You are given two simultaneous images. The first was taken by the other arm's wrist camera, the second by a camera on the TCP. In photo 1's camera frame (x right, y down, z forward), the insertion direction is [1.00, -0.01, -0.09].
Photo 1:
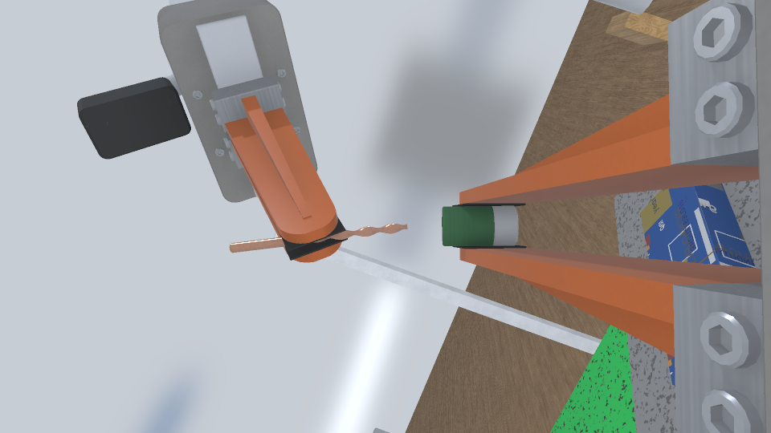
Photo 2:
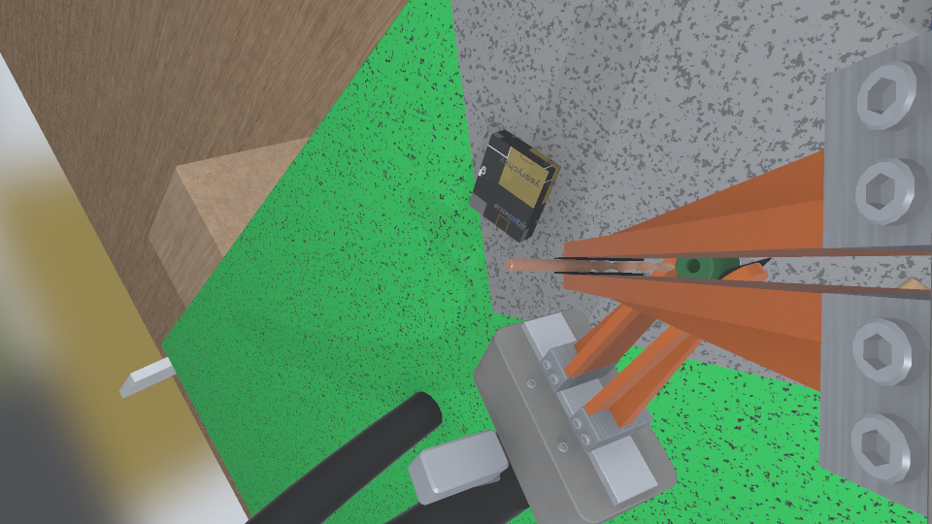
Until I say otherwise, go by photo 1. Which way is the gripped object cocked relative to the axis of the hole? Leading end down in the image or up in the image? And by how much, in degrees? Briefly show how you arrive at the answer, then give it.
Leading end at (407, 226)
50 mm back along its center line: (263, 244)
If it were straight, that would be at (264, 227)
The difference has a component of 16.3 px down in the image
At about 2.87 px/mm, that's 16.3 / 2.87 = 5.7 mm
Its rear end leans asin(5.7 / 50) = 7° that way, so its leading end points up in the image
So: 7 degrees up

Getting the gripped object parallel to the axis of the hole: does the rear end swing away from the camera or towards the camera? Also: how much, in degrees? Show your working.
If it were straight, the gripped object would be seen about 92° from end-on
It's seen about 90° from end-on
Its rear end leans 92 - 90 = 2° towards the camera, so its leading end points away from the camera
So: 2 degrees away
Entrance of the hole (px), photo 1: (442, 226)
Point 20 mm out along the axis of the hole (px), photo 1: (383, 226)
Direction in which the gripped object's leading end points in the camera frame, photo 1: [0.99, -0.12, -0.04]
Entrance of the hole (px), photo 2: (693, 265)
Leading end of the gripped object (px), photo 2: (671, 267)
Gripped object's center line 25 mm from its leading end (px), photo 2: (612, 266)
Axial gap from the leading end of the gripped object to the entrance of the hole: 12.0 mm
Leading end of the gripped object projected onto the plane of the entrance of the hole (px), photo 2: (692, 265)
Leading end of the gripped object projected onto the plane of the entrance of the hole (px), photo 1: (442, 226)
